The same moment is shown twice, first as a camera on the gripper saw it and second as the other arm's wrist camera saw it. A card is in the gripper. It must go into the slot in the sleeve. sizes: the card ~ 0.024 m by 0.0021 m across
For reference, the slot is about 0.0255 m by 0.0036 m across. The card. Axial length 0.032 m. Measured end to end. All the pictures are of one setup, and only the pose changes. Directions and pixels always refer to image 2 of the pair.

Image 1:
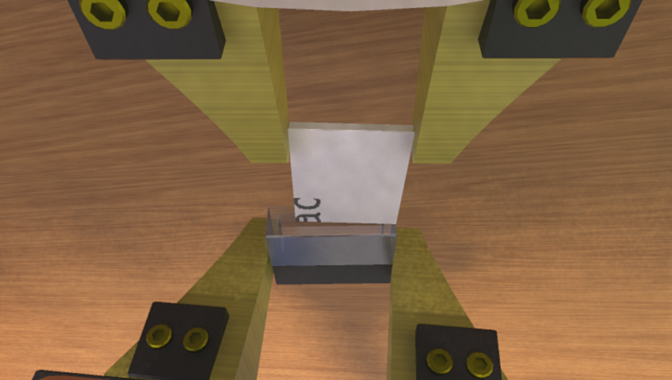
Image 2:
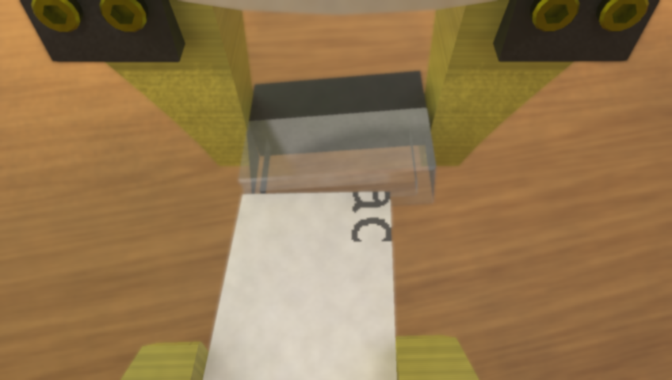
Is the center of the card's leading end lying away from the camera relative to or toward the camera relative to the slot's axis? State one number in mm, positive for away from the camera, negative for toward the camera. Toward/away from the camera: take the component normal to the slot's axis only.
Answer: 0.1

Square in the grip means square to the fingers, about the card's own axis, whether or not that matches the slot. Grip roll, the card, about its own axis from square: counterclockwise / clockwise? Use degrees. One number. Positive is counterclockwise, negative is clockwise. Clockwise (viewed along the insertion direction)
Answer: 0

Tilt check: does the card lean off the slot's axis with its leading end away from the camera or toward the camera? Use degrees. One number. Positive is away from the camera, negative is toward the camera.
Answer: 1

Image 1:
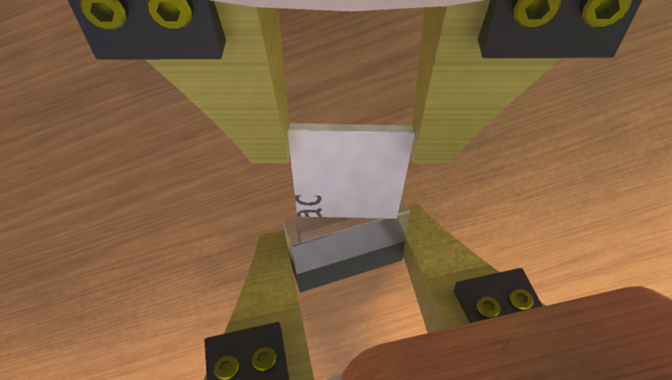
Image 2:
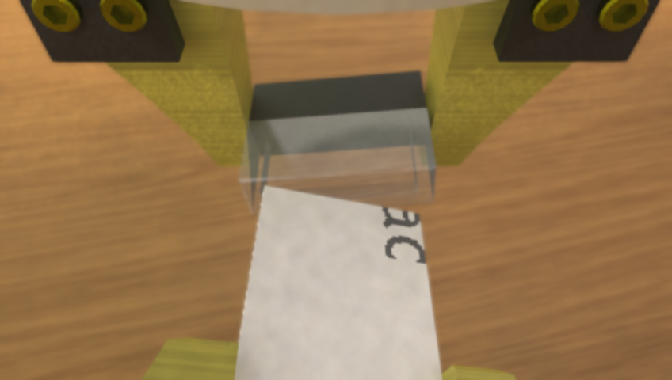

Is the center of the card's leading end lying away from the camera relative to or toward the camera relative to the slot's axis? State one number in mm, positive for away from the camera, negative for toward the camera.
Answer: -3.6

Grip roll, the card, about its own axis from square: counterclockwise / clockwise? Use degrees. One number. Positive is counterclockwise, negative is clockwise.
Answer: 0

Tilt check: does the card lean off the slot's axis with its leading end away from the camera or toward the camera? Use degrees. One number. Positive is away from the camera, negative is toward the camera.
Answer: 6

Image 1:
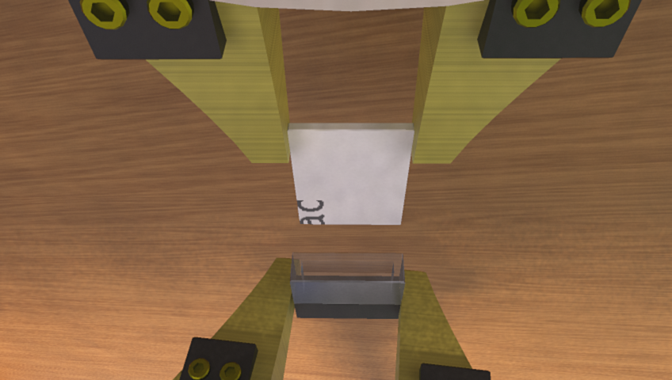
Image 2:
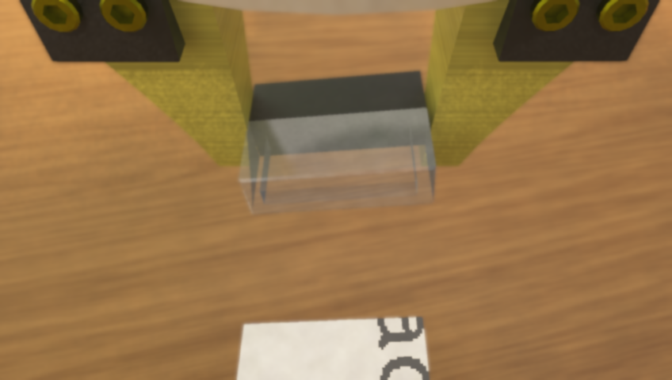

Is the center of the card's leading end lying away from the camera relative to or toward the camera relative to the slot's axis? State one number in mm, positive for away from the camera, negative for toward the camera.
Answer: -0.2

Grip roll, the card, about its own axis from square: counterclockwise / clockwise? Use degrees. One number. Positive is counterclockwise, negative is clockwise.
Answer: 0

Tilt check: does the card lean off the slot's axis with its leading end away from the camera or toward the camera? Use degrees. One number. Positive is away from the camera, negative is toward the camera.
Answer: 0
